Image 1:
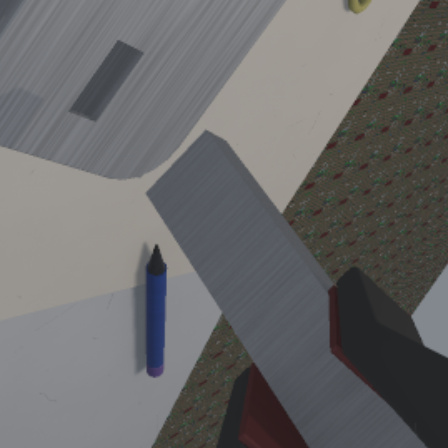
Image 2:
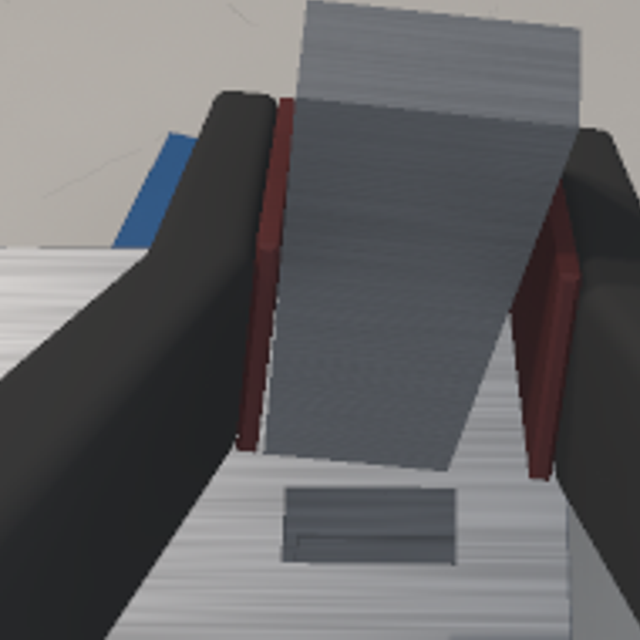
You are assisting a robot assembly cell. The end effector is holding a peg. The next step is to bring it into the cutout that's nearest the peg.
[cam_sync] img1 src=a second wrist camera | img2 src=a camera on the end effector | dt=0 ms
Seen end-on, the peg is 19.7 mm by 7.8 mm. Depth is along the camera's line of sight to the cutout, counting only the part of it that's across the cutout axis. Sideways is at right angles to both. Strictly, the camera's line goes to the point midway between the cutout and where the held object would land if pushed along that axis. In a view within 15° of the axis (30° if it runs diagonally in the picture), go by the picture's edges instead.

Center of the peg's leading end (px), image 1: (186, 166)
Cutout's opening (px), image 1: (106, 81)
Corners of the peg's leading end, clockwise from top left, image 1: (205, 129), (226, 140), (167, 202), (145, 193)
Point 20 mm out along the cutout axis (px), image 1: (151, 128)
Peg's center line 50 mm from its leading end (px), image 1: (306, 339)
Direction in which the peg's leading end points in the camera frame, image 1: [-0.54, -0.67, 0.50]
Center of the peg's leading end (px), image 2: (358, 426)
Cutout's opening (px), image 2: (369, 525)
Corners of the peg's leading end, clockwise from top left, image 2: (271, 382), (451, 400), (447, 472), (263, 454)
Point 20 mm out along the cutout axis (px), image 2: (362, 470)
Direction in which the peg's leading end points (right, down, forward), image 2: [-0.09, 0.56, 0.82]
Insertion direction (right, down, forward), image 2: [0.02, 0.60, 0.80]
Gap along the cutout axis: 35.0 mm
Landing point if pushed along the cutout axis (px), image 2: (371, 528)
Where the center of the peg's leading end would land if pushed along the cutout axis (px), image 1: (105, 82)

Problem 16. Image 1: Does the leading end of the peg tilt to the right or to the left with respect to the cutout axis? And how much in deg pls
Right, 7°

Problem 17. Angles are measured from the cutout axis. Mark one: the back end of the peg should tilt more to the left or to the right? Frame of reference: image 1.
right

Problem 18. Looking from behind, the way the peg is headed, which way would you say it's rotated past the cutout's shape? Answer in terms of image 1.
Clockwise.

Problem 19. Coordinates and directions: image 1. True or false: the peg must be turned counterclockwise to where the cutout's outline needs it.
True

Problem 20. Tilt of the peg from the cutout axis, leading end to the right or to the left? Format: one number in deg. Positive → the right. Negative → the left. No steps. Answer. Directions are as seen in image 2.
-6
